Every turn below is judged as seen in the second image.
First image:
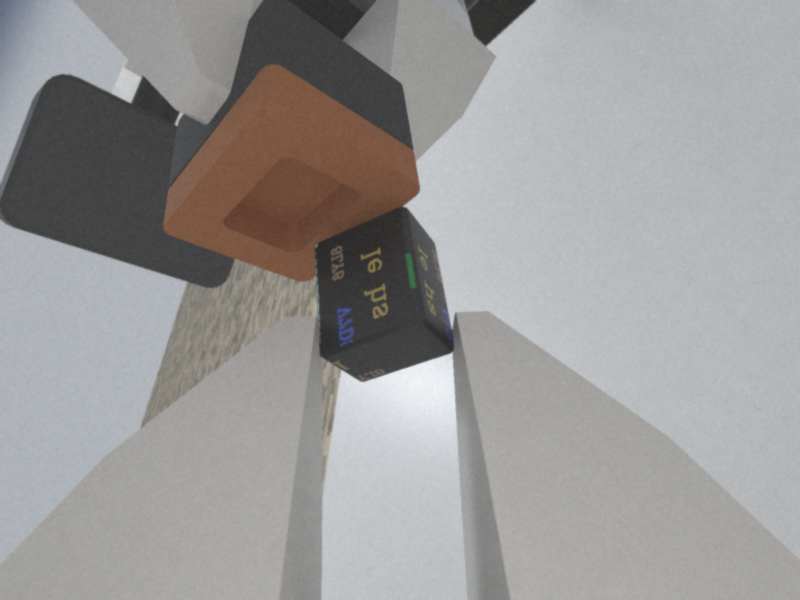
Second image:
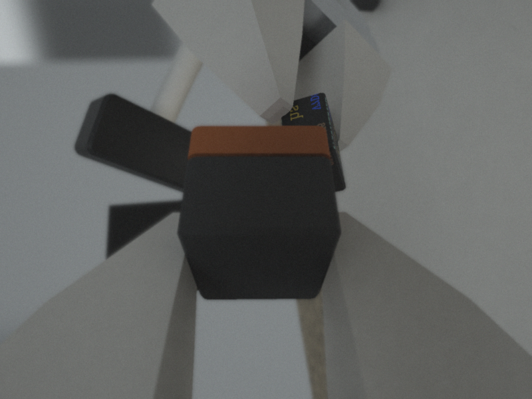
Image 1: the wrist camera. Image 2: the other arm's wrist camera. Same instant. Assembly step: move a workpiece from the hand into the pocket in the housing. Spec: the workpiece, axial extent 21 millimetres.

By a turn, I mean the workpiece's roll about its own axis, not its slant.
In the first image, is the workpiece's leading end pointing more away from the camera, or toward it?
Away
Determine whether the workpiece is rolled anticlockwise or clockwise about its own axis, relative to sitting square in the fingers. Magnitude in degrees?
27° clockwise
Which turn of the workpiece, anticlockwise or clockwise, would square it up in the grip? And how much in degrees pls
27° anticlockwise
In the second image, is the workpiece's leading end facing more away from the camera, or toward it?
Toward
